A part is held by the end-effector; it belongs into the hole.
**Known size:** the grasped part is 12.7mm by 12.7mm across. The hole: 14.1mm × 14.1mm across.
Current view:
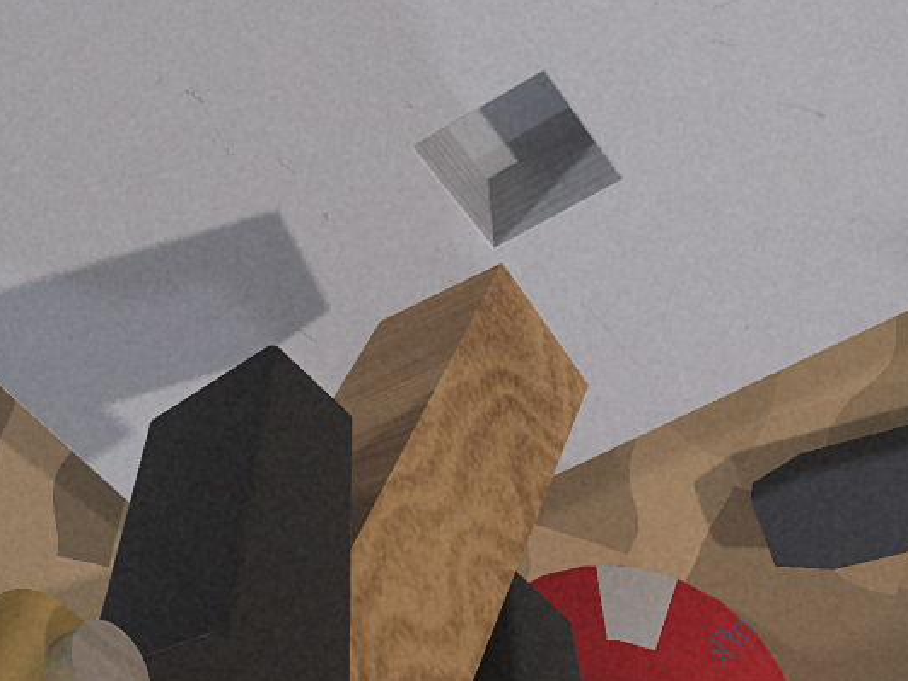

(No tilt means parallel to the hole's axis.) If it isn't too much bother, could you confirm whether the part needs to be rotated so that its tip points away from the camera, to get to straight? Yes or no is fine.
No
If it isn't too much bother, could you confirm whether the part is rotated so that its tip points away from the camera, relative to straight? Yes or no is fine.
Yes
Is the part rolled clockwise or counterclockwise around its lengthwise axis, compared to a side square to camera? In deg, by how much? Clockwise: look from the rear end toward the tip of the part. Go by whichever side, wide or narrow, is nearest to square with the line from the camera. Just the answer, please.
Clockwise, 33°
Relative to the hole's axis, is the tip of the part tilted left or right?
Right
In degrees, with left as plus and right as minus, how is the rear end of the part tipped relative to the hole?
+17°
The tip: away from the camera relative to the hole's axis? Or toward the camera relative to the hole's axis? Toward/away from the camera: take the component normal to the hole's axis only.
Away
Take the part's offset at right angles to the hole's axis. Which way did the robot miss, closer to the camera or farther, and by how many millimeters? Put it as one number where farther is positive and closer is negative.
+1.7 mm
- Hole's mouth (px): (518, 164)
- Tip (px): (483, 352)
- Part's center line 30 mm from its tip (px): (362, 592)
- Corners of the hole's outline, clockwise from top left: (412, 148), (543, 72), (622, 180), (494, 249)
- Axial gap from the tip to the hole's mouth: 24.8 mm
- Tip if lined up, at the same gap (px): (535, 332)
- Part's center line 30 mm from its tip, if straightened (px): (500, 638)
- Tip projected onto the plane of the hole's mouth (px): (472, 184)
